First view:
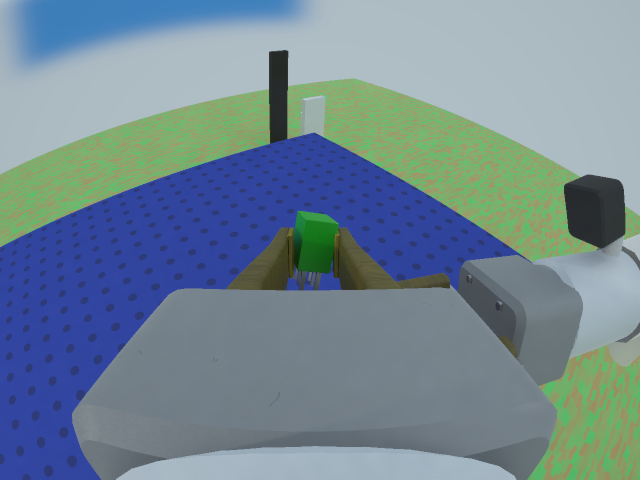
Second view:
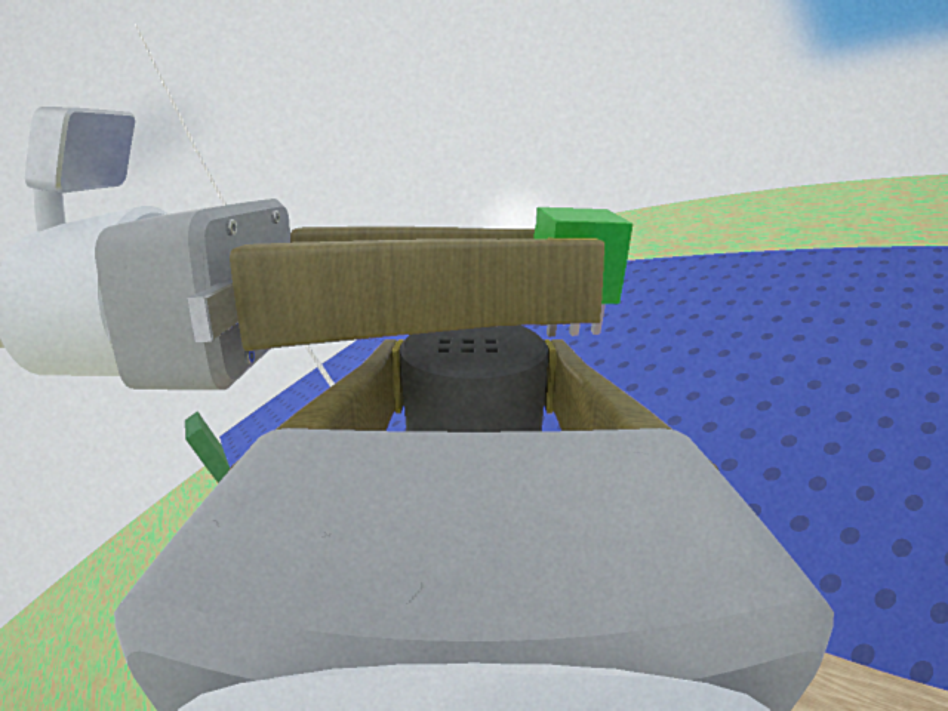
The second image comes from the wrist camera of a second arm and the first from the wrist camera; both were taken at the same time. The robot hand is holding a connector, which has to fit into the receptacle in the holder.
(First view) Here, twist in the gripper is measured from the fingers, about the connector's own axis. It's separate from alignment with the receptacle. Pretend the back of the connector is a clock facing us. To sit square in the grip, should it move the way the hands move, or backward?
It should move the way the hands move, 12.2°.
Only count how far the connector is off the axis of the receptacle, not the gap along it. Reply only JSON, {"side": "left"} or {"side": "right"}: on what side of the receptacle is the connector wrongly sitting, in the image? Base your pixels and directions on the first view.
{"side": "right"}
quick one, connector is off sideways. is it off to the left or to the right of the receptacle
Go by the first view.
to the right
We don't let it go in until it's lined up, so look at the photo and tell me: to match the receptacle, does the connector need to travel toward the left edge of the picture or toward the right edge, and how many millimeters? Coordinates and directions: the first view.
Toward the left edge, 2.4 mm
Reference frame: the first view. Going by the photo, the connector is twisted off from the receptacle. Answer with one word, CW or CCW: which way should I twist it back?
CW
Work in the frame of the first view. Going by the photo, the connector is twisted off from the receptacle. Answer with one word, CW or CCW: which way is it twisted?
CCW
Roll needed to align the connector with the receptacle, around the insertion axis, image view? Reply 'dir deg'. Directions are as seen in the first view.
cw 11.9
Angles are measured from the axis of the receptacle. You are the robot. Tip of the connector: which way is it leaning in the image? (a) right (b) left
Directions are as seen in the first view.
b
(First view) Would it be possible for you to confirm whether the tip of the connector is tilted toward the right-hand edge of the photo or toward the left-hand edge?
It is tilted toward the left-hand edge.
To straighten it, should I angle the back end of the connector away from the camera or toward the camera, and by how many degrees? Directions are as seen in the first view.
Toward the camera, 2.2 degrees
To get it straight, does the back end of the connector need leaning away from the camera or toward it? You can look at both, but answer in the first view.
Toward the camera
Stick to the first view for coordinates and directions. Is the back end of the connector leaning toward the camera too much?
No
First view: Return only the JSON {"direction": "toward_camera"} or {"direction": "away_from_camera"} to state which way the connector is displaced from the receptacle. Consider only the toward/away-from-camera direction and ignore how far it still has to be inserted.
{"direction": "away_from_camera"}
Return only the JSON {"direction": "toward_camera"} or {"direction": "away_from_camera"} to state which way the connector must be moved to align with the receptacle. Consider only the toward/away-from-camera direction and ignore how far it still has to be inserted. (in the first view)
{"direction": "toward_camera"}
